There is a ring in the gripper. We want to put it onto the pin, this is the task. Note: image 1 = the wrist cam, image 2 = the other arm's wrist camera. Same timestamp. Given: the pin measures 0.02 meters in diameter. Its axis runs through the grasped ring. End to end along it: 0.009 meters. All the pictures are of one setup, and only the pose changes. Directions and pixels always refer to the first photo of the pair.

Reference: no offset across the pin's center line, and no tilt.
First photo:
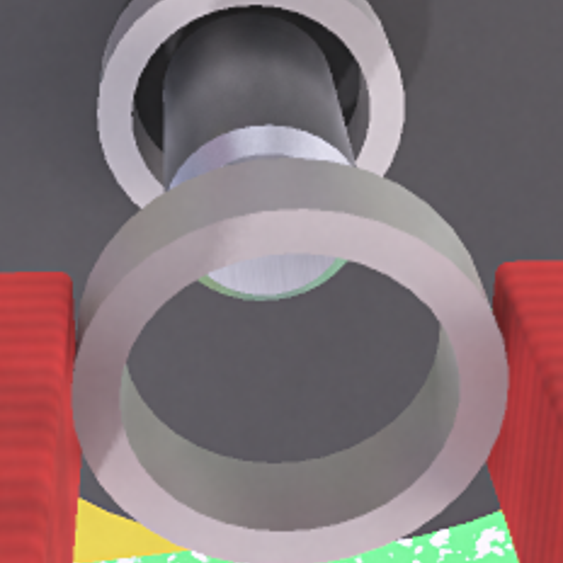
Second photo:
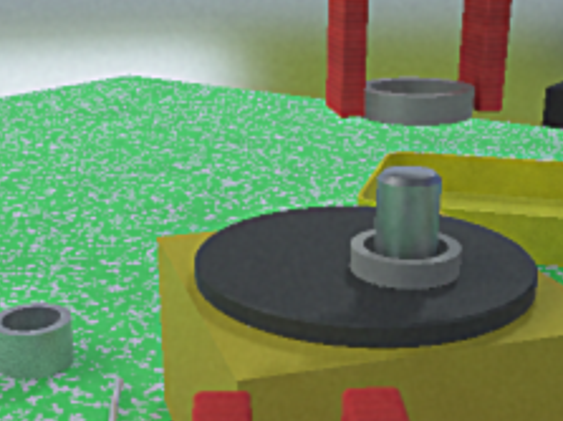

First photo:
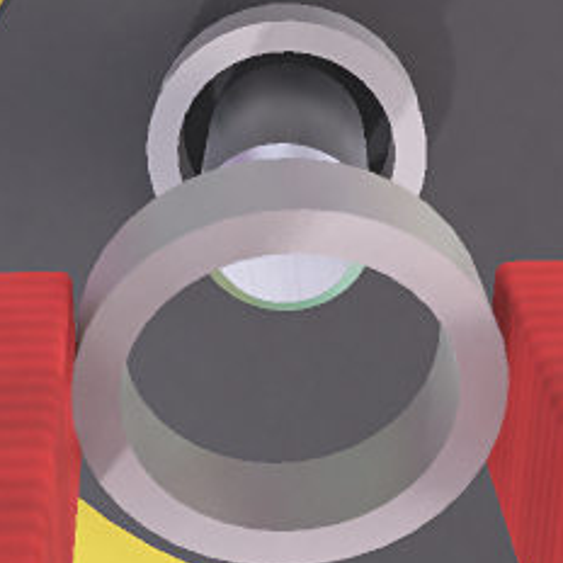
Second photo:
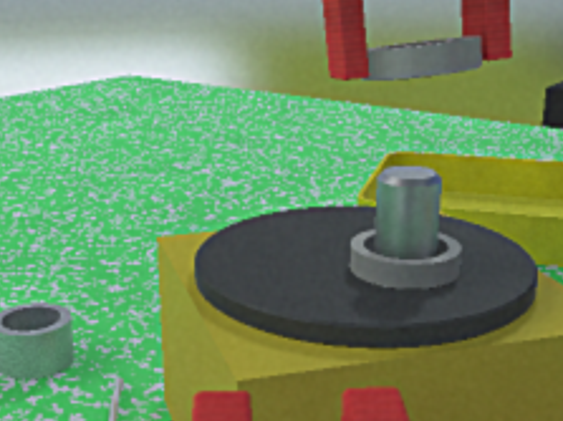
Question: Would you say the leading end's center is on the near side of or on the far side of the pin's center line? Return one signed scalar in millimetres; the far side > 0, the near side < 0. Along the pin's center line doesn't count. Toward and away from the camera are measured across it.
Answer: -5.1
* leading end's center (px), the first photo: (281, 336)
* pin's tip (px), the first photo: (283, 236)

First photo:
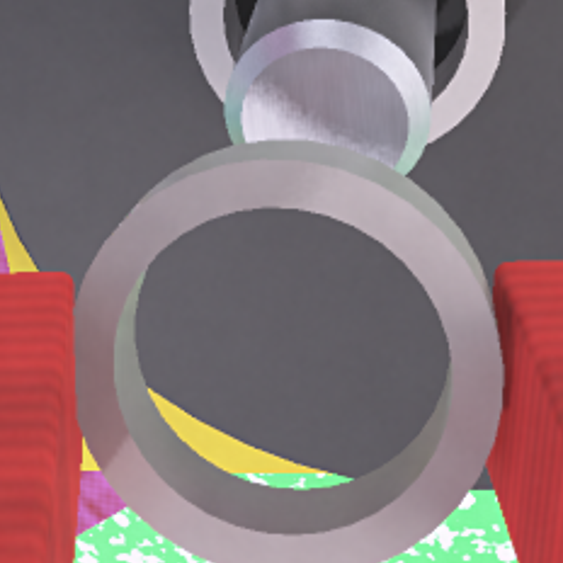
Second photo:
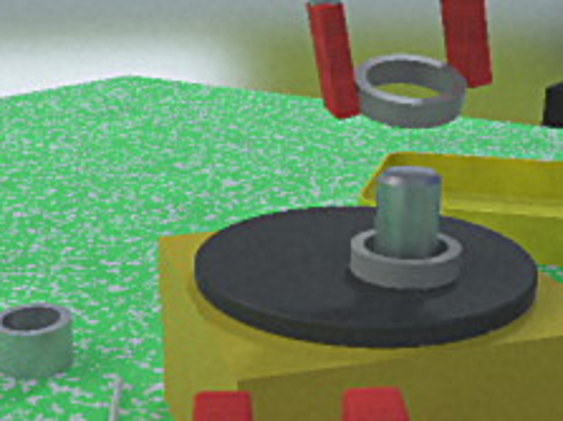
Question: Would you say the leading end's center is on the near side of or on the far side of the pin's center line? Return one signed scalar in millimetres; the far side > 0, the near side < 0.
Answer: 10.6
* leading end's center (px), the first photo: (289, 338)
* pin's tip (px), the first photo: (324, 123)

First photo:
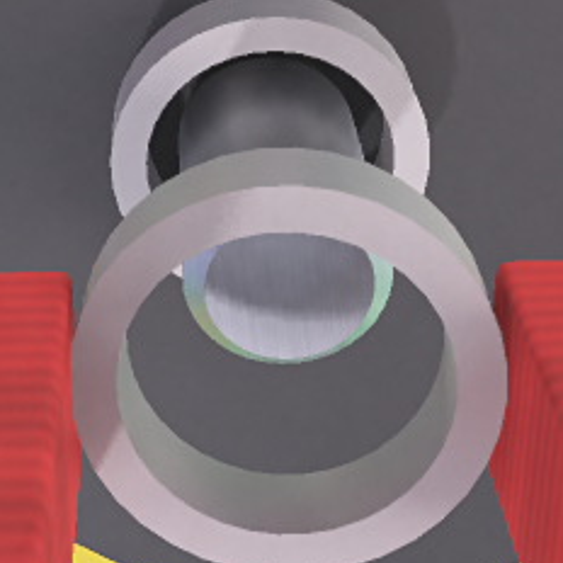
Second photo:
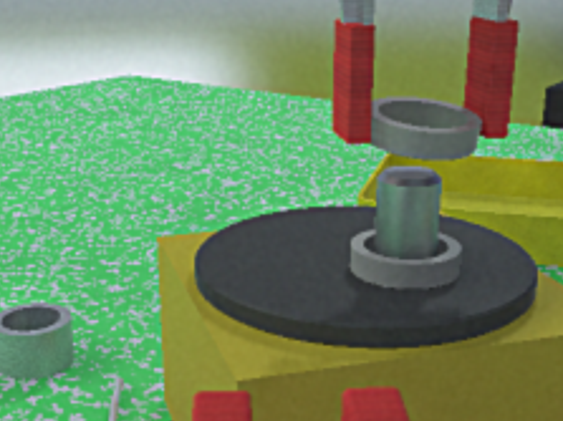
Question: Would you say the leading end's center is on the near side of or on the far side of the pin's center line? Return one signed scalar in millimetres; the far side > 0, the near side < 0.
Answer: -2.2
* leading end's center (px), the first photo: (284, 337)
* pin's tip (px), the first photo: (289, 288)
